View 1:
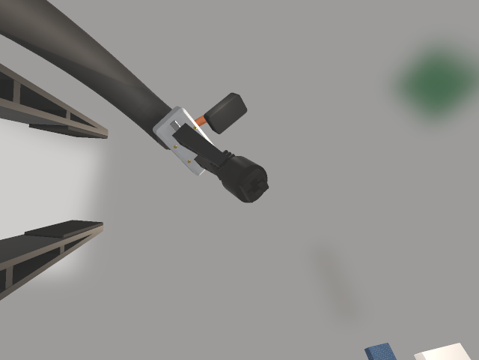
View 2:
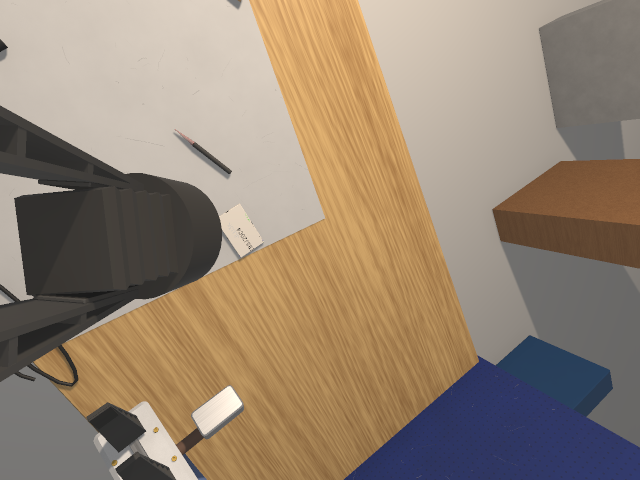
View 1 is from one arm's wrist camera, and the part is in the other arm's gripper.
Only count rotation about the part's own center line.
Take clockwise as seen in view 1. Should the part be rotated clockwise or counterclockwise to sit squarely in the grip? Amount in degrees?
8 degrees counterclockwise
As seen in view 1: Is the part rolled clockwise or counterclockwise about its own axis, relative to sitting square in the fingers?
clockwise
